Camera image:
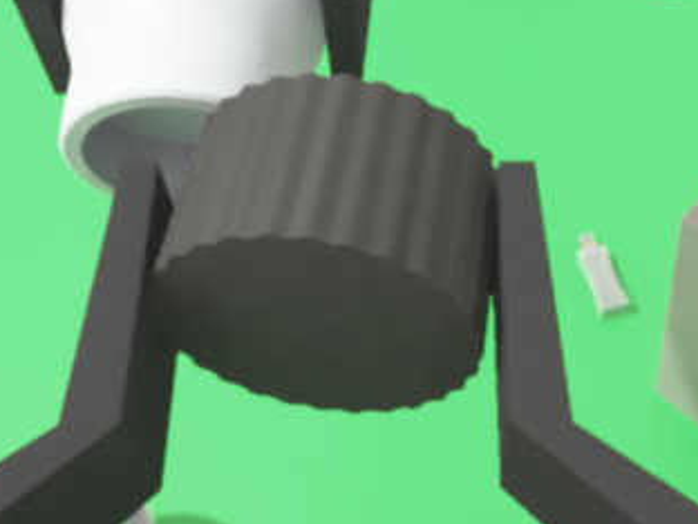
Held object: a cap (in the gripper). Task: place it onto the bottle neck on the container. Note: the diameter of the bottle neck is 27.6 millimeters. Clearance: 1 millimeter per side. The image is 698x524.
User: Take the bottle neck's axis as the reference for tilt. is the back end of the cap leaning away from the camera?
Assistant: no
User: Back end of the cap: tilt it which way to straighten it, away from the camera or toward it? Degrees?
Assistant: Away from the camera, 5°
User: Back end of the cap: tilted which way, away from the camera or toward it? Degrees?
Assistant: Toward the camera, 5°
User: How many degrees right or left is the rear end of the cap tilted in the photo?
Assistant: 9° left.
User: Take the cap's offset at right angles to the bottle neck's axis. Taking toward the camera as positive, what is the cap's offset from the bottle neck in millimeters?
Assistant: 5 mm
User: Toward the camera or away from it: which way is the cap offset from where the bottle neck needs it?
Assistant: Toward
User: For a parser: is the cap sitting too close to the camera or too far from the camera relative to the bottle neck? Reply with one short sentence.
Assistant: It is too close to the camera.
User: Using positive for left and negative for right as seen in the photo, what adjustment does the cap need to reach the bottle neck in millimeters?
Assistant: +20 mm
